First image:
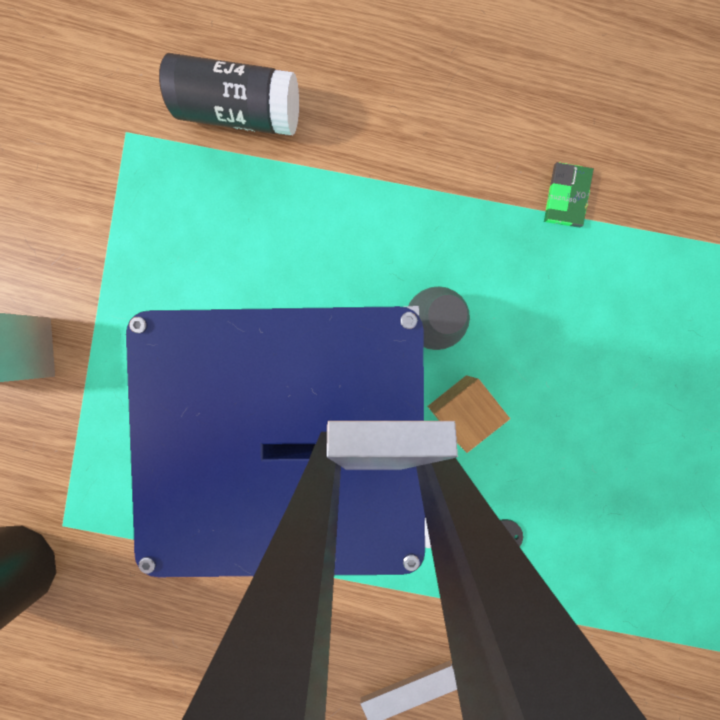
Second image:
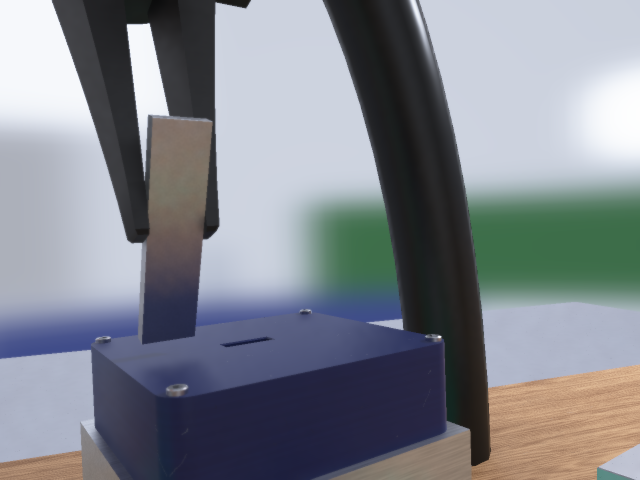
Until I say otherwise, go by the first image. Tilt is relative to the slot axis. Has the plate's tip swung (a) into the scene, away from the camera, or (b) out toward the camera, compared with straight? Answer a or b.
a
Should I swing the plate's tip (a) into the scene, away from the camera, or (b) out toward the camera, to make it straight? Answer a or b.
b
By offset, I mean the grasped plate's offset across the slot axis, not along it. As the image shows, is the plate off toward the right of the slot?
Yes
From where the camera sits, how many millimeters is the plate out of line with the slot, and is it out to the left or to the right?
31.1 mm, to the right
